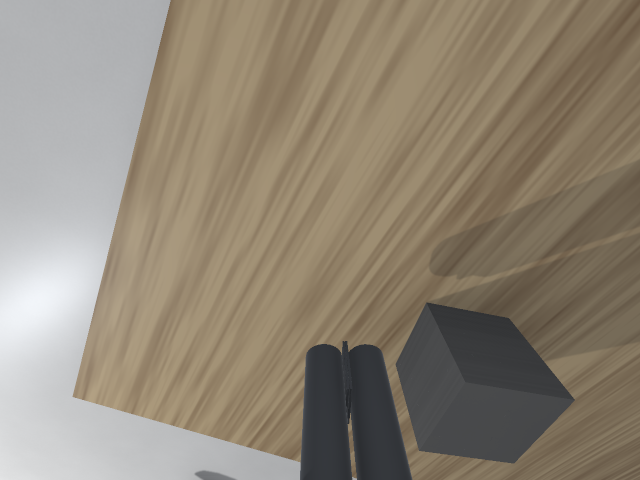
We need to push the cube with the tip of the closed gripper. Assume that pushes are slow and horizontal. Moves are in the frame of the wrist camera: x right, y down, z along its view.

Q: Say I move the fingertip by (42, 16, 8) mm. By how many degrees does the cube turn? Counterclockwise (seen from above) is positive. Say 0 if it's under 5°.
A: 0
